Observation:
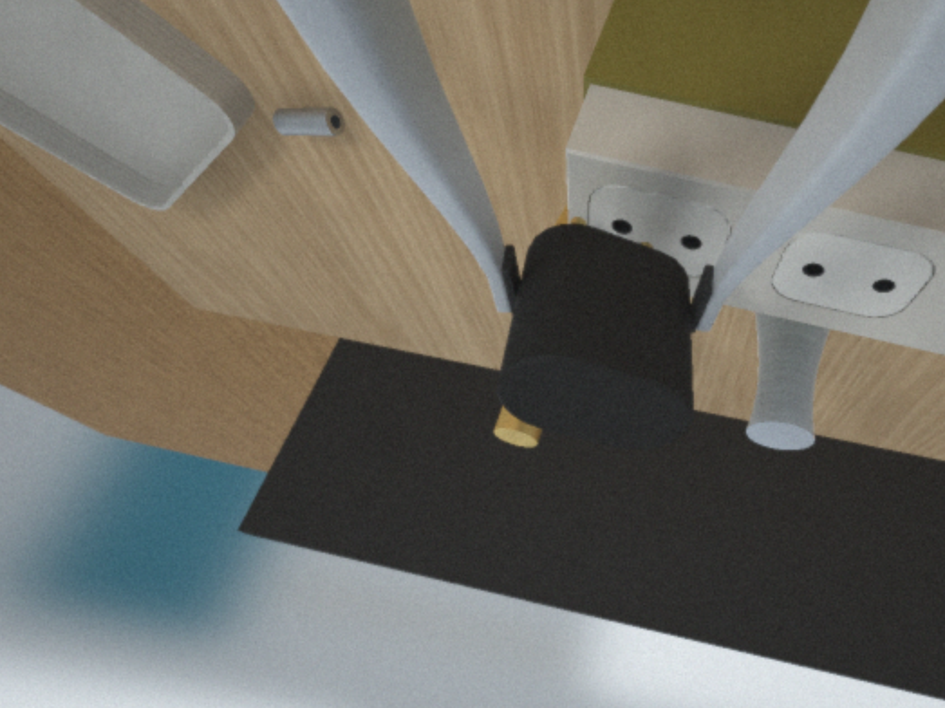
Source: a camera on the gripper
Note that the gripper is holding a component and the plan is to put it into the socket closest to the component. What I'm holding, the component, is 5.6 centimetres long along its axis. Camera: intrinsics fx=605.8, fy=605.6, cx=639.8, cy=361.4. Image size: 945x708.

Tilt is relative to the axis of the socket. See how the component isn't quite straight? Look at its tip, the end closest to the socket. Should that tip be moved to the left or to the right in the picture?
Right
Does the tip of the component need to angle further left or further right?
Further right
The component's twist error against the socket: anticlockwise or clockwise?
The twist error is clockwise.
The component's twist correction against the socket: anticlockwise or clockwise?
The twist correction is anticlockwise.
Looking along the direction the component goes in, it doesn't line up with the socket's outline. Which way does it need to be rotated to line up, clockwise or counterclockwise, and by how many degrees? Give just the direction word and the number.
counterclockwise 18
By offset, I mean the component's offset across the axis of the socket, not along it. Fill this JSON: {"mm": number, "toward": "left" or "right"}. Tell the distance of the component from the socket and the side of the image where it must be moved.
{"mm": 11.2, "toward": "right"}
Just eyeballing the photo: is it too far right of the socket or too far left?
It's too far left.
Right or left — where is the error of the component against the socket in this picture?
Left
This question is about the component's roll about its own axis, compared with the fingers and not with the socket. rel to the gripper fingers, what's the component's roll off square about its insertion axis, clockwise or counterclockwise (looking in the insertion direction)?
clockwise
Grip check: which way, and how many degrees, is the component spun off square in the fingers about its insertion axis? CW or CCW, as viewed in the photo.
CW 18°
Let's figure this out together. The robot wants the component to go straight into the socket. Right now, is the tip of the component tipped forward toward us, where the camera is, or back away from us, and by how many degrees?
Back away from us, 13 degrees.
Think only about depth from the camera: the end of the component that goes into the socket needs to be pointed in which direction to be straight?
Toward the camera
